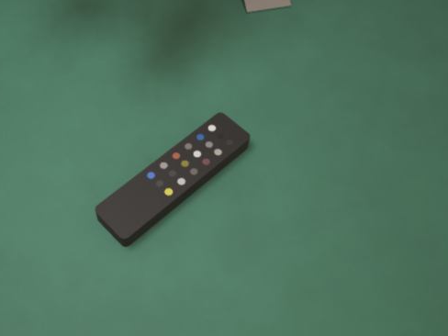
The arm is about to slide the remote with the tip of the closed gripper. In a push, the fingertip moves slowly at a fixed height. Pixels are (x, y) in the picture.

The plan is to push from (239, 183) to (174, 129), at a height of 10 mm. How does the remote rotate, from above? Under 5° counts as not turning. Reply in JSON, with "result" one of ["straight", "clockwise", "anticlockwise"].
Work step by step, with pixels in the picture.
In the picture, it goes mostly left.
The center of mass is at (175, 176).
The push's line passes above the center of mass.
Pushing left, above the center of mass, turns it counterclockwise.
Answer: {"result": "anticlockwise"}
